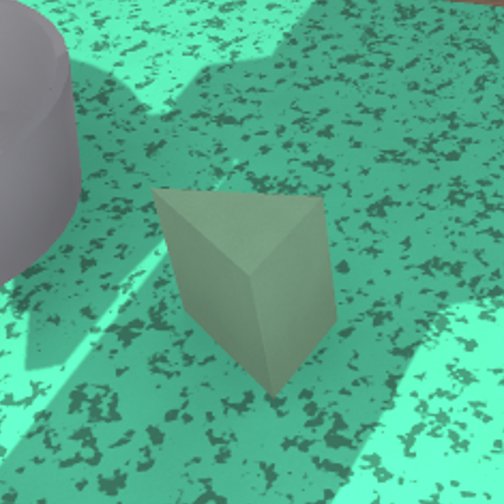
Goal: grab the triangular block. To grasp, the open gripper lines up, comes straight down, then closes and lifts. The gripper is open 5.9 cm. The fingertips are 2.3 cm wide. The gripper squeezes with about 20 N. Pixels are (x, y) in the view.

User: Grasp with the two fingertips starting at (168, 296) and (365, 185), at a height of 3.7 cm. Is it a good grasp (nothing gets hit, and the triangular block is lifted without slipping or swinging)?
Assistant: Yes
